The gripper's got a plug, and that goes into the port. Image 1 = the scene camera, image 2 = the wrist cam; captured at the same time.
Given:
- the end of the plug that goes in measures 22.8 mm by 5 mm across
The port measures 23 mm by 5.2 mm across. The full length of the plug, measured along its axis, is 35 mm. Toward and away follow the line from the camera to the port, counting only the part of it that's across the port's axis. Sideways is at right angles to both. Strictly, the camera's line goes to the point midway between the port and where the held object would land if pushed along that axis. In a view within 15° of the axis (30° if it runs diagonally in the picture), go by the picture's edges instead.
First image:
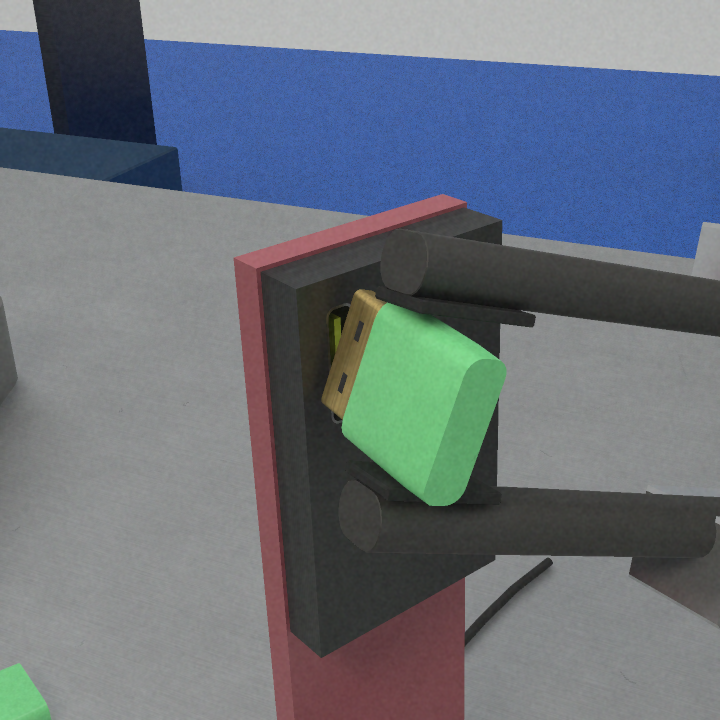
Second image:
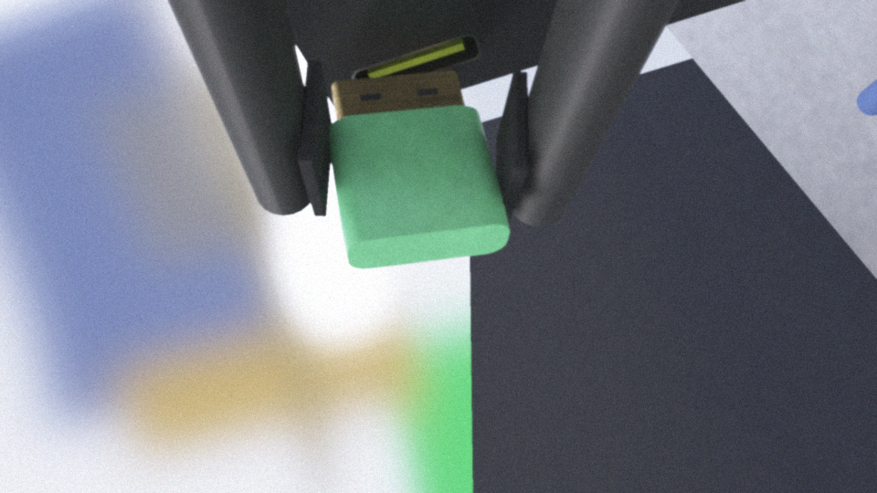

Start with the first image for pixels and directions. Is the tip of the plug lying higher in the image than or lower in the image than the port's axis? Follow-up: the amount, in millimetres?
3.2 mm higher
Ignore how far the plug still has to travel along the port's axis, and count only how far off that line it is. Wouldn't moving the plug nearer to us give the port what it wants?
No
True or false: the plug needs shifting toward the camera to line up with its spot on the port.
False
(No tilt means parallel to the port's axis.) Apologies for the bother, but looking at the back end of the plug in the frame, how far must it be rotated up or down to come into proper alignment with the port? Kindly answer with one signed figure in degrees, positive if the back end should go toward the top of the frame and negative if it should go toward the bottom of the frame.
+6°
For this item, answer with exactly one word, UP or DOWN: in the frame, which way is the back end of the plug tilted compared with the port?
DOWN
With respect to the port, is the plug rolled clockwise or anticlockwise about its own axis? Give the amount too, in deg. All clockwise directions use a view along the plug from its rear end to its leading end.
21° clockwise
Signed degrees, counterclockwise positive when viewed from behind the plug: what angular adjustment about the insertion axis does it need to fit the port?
+21
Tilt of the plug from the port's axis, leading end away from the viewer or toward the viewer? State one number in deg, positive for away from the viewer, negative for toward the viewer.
3
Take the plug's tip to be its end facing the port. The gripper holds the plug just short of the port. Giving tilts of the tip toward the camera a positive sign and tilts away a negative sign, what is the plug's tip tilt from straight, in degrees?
-3°
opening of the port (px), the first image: (342, 364)
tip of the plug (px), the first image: (347, 347)
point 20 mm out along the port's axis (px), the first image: (412, 402)
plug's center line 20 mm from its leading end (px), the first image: (410, 394)
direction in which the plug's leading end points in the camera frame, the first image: [-0.54, -0.40, 0.74]
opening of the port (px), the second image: (416, 64)
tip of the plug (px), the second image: (394, 84)
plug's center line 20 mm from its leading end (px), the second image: (413, 172)
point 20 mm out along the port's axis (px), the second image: (427, 145)
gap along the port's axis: 2.6 mm
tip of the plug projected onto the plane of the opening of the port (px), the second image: (393, 74)
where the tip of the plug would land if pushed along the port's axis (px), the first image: (338, 343)
